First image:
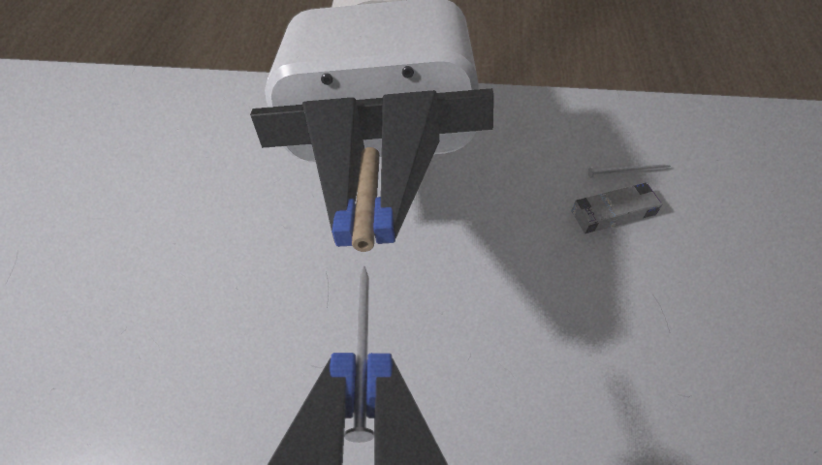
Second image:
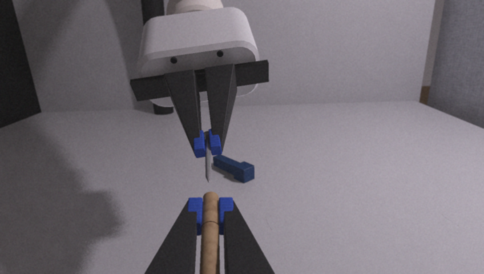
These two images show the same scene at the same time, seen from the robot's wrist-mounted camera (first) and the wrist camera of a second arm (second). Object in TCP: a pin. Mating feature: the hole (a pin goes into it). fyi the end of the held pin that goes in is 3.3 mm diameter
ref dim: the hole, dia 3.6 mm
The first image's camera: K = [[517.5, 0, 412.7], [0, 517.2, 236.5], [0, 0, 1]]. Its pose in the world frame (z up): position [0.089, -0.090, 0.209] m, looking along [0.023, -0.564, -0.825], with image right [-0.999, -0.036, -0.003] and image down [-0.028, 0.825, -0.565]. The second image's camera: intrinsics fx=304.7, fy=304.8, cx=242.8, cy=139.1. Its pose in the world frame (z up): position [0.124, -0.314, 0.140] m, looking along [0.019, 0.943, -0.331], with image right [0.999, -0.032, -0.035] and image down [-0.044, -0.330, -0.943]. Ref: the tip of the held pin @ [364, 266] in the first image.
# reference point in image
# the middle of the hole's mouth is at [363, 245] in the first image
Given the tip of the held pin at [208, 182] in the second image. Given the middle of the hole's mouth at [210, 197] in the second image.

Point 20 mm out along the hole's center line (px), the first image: [359, 291]
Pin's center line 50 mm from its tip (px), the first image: [359, 420]
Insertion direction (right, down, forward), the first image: [-0.01, -0.71, 0.71]
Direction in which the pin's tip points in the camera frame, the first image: [-0.04, -0.74, 0.67]
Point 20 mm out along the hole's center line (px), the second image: [211, 172]
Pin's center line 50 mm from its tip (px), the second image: [207, 138]
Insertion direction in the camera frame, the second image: [0.08, 0.50, -0.86]
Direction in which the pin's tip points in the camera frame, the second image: [0.11, 0.45, -0.89]
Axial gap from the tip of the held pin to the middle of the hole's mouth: 10.4 mm
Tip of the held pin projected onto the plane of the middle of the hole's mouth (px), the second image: [208, 195]
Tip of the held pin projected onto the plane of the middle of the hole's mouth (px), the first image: [366, 242]
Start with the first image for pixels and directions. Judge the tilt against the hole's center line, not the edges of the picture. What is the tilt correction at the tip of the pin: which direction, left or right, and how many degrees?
Right, 2°
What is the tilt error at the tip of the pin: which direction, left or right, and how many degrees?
Left, 2°
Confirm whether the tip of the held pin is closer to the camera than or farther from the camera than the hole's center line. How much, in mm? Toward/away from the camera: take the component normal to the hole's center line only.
Closer, 1.2 mm
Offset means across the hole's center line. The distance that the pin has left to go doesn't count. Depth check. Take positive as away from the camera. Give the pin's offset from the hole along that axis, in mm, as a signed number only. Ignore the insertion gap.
-1.2
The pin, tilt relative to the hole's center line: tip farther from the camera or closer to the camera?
Closer
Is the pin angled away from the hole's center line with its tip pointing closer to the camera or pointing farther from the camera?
Closer
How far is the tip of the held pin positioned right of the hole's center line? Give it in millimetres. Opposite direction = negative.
1.0
